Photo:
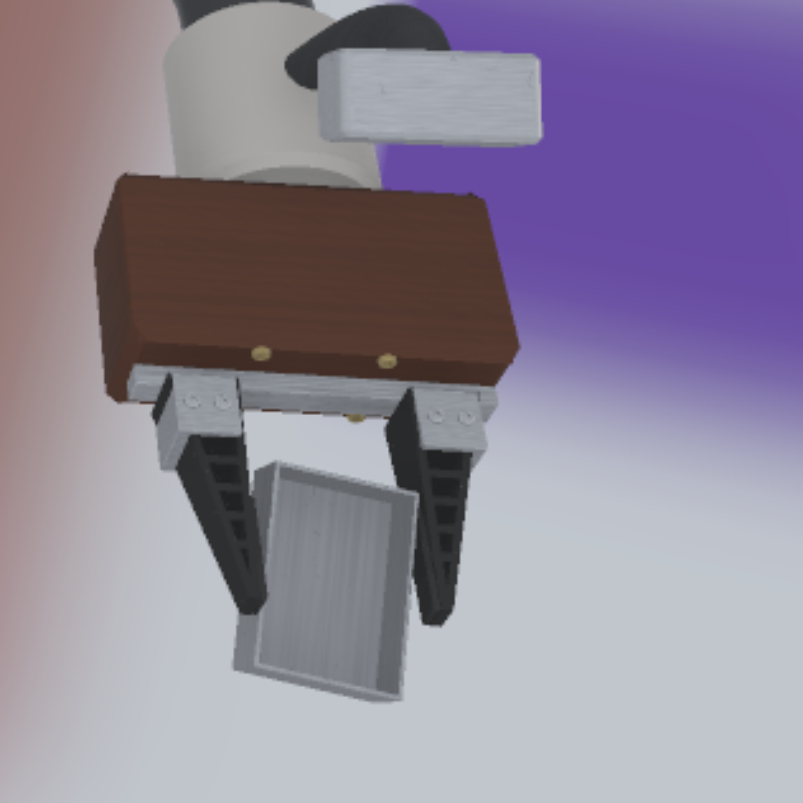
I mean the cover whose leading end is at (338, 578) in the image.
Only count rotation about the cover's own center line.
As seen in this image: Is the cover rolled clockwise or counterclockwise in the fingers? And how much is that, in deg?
Clockwise, 9°
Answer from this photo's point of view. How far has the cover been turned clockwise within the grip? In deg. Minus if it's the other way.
9
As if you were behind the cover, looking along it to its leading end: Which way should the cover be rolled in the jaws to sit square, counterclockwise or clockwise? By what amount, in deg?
Clockwise, 9°
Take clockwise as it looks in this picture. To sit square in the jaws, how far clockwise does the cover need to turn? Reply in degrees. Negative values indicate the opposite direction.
-9
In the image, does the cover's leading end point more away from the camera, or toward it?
Toward
